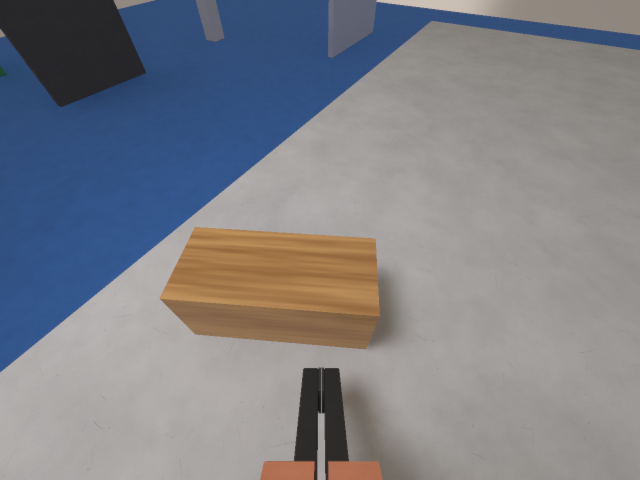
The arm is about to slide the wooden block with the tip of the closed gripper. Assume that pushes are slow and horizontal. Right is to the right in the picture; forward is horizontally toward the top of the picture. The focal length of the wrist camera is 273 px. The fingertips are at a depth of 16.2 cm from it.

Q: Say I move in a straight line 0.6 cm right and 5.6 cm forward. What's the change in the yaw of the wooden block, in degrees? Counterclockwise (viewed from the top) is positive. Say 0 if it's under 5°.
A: 16

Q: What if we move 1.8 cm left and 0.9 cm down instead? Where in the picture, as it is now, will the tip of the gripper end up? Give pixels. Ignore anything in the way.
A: [292, 381]

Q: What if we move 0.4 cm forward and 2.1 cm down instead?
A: [321, 378]
